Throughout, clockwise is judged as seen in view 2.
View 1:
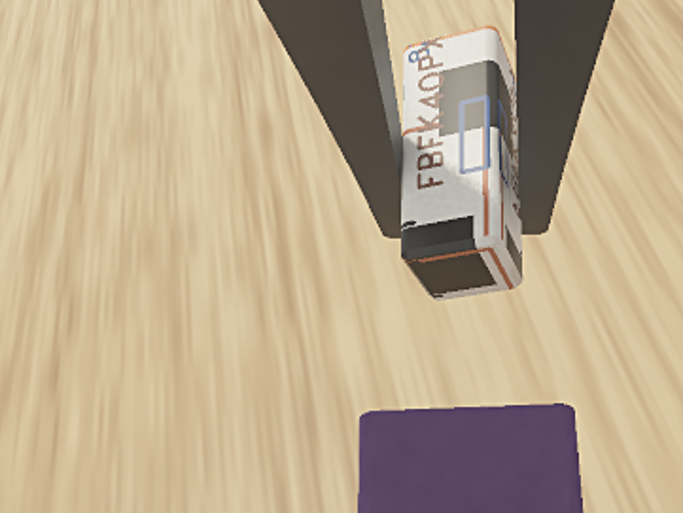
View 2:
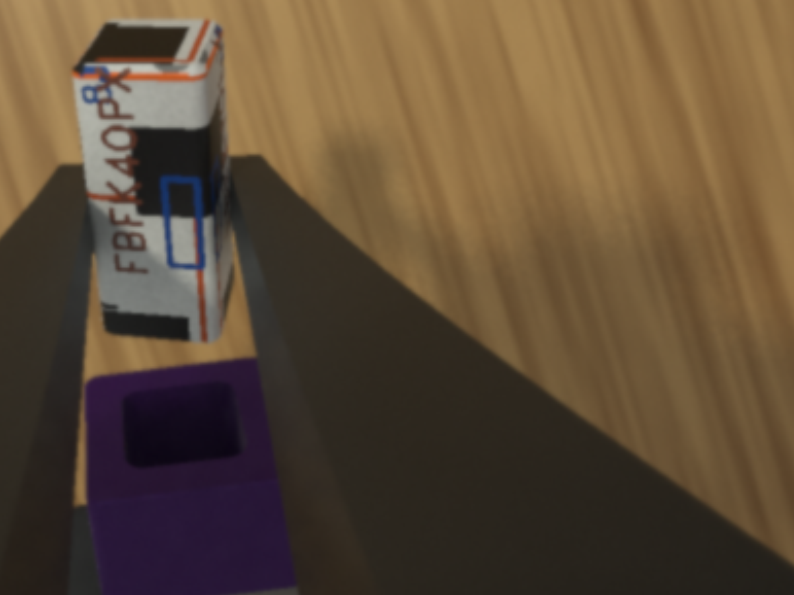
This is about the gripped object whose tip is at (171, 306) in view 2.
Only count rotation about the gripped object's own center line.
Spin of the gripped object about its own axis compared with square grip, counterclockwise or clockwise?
Clockwise
